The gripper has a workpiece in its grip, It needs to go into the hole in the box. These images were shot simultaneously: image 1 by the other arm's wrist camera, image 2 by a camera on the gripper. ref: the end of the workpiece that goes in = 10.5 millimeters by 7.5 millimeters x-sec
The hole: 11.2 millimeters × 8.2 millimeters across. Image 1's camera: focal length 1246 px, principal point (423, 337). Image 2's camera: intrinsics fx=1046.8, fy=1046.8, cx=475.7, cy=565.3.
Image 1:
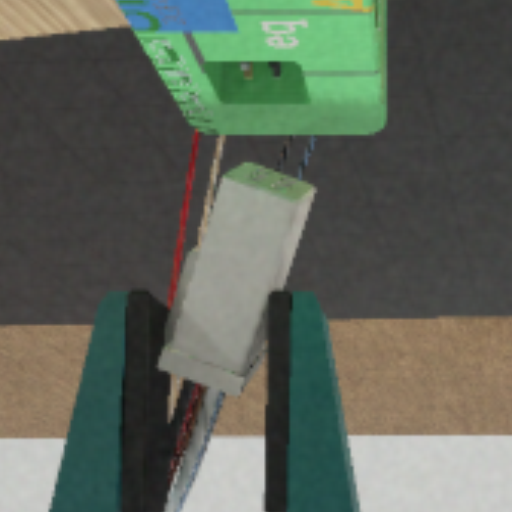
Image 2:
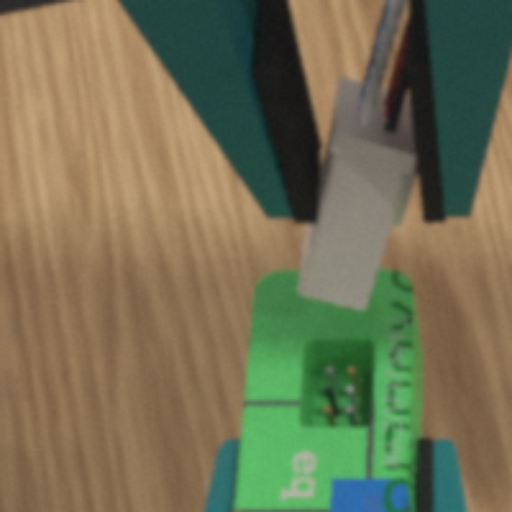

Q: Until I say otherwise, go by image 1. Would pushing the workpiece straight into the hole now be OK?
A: No. Swing the workpiece's back end 16° right and 26° toward the camera, pivoting on its tip. Move the workpiece 1.3 mm left and 9.8 mm toward the camera. Then guide it straight in.
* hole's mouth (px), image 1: (258, 84)
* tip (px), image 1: (271, 180)
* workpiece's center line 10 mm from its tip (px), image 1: (240, 278)
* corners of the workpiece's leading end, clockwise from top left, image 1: (221, 173), (245, 159), (317, 186), (300, 202)
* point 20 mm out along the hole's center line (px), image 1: (254, 313)
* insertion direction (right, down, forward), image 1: [0.00, -0.99, 0.14]
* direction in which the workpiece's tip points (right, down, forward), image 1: [0.34, -0.91, -0.26]
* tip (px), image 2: (333, 277)
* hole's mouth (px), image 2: (337, 382)
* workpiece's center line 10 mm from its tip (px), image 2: (354, 197)
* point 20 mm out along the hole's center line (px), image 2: (306, 279)
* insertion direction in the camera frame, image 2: [0.02, 0.33, 0.94]
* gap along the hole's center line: 5.9 mm
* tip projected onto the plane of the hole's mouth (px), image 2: (341, 307)
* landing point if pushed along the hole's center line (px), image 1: (273, 119)
